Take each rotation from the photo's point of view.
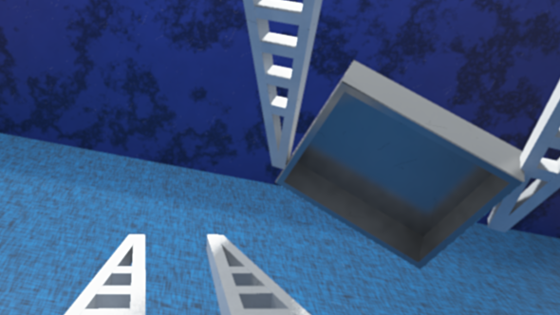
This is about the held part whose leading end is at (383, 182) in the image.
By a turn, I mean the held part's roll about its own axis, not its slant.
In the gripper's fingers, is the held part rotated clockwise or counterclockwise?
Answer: Clockwise
